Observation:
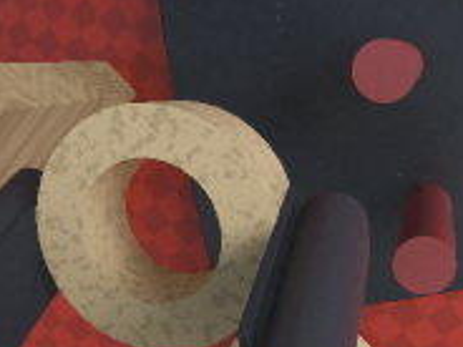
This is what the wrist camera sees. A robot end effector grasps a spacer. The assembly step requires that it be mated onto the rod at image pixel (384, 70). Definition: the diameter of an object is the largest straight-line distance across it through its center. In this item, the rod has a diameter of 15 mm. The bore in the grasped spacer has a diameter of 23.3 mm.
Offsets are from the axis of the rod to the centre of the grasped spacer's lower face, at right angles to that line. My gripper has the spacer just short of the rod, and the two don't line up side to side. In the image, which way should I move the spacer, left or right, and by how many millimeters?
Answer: Right, 32.2 mm
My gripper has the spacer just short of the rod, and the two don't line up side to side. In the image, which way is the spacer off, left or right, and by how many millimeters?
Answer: Left, 32.2 mm
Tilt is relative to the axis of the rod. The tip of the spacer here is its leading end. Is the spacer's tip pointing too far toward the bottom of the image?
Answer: Yes
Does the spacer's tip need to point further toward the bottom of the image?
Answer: No
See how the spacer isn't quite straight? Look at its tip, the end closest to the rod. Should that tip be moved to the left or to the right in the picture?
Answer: Right
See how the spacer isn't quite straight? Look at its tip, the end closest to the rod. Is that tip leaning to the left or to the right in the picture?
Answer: Left
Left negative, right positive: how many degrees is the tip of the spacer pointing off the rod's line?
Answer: -3°
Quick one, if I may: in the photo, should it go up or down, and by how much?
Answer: Up, 24.6 mm
